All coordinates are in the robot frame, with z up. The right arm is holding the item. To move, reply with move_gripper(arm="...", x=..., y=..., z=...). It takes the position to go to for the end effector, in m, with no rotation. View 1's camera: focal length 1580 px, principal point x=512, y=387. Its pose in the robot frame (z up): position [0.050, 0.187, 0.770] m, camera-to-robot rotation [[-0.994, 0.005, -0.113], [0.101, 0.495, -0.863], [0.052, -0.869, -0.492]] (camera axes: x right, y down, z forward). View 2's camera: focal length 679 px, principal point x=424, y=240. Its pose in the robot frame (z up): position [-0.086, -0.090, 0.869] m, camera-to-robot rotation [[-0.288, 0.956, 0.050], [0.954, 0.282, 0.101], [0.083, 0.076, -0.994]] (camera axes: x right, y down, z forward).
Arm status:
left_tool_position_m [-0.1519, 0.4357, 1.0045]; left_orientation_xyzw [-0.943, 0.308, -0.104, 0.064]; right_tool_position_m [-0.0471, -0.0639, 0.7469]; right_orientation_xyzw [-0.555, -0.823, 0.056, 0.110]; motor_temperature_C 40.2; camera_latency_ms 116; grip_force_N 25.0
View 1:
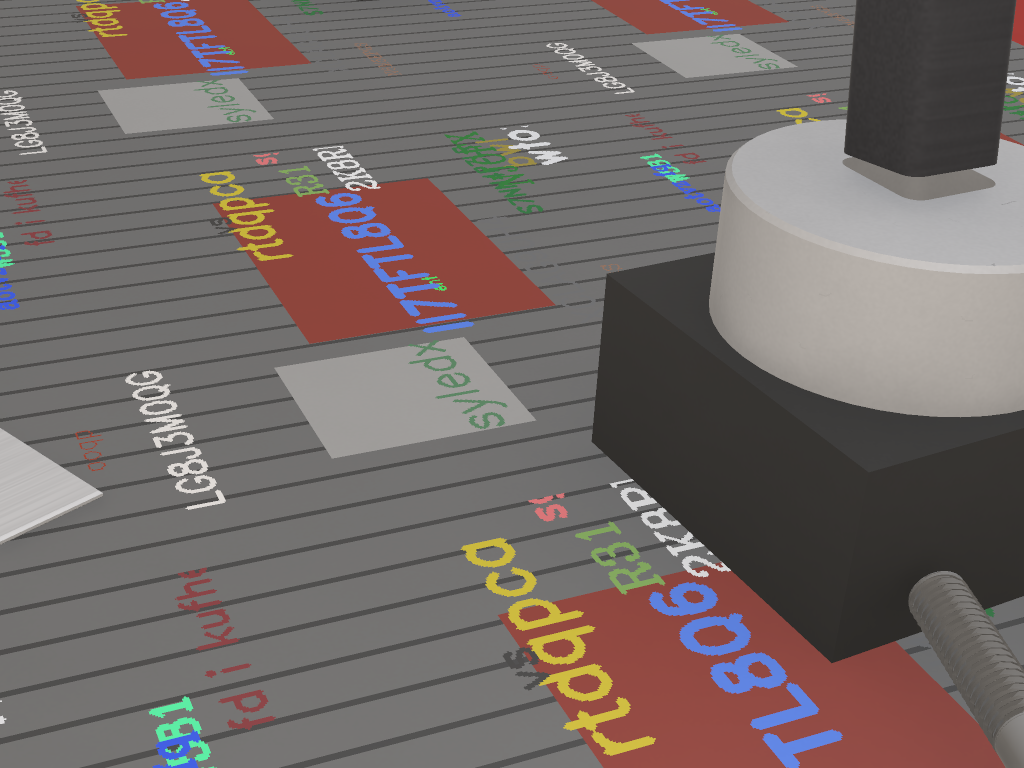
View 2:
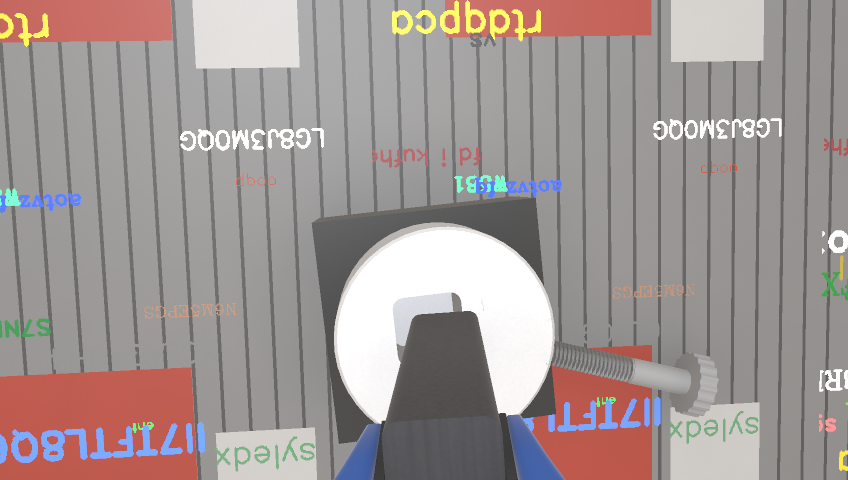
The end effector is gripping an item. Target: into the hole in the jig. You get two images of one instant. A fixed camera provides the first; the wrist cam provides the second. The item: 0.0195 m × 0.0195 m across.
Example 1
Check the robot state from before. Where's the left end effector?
[-0.1519, 0.4357, 1.0045]
